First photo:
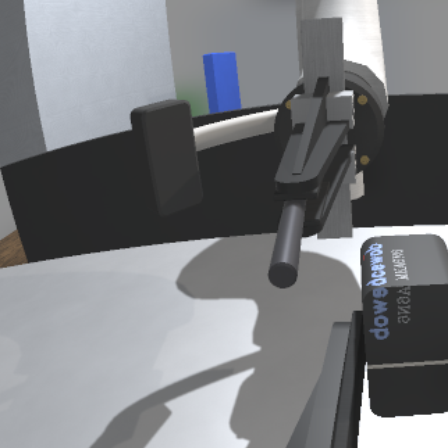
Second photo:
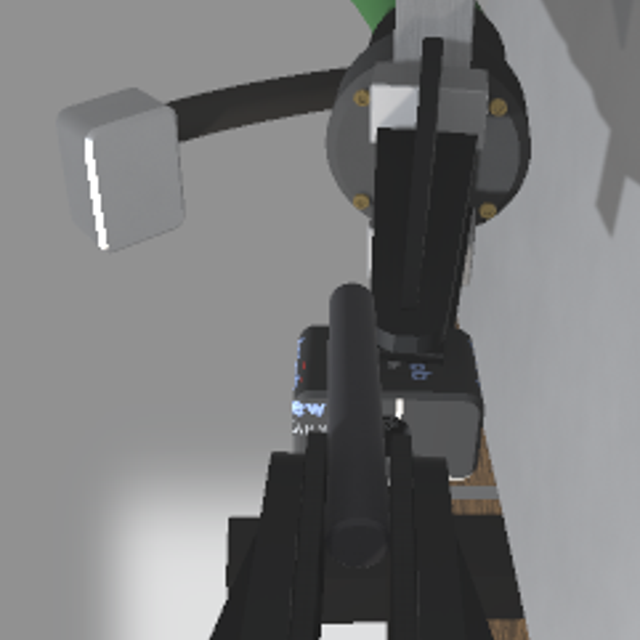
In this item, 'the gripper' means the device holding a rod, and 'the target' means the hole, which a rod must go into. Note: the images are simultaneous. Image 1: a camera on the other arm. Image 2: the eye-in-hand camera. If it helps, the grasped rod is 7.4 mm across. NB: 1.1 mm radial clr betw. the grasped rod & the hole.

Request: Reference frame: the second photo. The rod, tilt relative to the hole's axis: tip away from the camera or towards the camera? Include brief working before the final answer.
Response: If it were straight, the rod would be seen about 28° from end-on
It's seen about 26° from end-on
Its tail end leans 28 - 26 = 2° towards the camera, so its tip points away from the camera
So: Away
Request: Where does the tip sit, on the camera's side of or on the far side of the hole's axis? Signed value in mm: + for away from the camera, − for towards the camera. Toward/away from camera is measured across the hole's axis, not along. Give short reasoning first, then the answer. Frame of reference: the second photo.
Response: The second photo: tip at [351, 301], hole at [386, 436]
The first photo: tip at [282, 276], hole at [400, 296]
Let g be the gap along the axis, d the offset away from the second photo's camera, and s the offset to the right in the second photo
s ≈ -5.5 mm
In the second photo it looks -22.4 mm out along the axis: 0.6 g + 0.8 d + 0.02 s = -22.4
In the first photo it looks -27.8 mm across the axis (right is positive): 0.99 d - 0.17 s = -27.8
Solving: g = 1.6 mm, d = -29.0 mm
So: -29.0
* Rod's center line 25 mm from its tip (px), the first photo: [289, 236]
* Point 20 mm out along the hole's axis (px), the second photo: [388, 508]
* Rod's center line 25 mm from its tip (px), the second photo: [354, 378]
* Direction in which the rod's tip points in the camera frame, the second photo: [-0.01, -0.63, 0.78]
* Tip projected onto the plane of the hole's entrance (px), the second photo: [351, 296]
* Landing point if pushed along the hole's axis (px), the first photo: [281, 280]
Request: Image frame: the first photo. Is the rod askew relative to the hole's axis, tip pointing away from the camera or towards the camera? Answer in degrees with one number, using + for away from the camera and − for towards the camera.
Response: -1
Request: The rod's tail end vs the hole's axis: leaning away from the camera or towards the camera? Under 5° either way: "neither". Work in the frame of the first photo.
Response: neither
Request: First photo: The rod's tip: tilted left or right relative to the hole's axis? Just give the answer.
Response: Right
